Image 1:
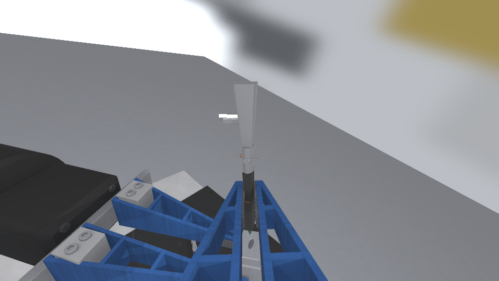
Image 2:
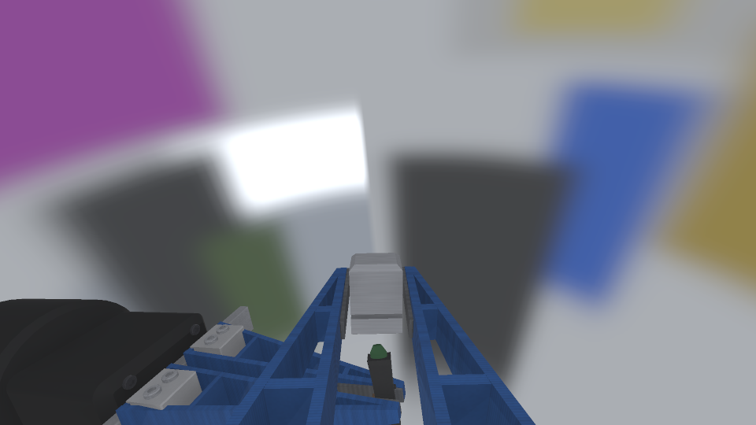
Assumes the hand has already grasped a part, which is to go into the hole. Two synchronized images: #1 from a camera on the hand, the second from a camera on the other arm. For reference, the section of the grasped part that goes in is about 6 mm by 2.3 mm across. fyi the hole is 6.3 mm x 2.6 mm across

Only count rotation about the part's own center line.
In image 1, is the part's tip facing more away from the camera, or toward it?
away
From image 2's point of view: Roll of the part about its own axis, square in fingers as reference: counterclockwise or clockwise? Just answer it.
counterclockwise
